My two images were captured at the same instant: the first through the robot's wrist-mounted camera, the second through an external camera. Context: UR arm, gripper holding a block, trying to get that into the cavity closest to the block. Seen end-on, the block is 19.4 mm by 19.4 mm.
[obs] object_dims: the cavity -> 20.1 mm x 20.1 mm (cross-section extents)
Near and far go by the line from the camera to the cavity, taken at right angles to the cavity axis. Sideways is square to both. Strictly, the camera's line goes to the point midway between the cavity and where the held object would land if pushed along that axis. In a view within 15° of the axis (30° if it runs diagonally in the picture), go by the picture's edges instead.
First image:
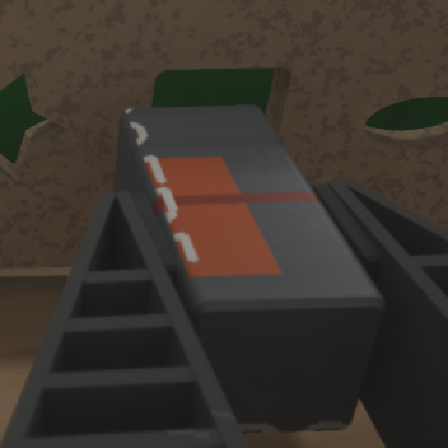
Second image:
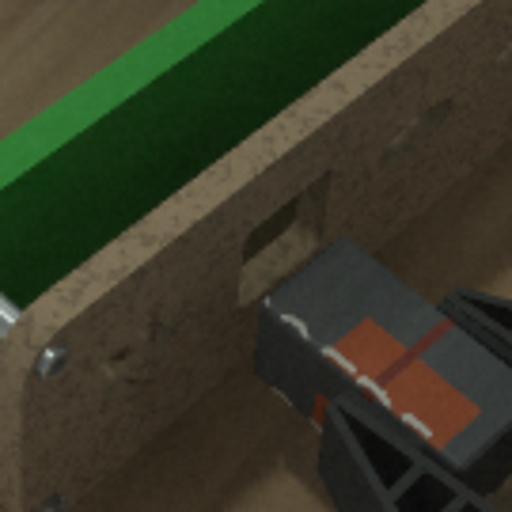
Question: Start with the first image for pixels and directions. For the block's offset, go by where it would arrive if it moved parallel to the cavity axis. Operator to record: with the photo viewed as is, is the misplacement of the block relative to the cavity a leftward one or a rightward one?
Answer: Leftward
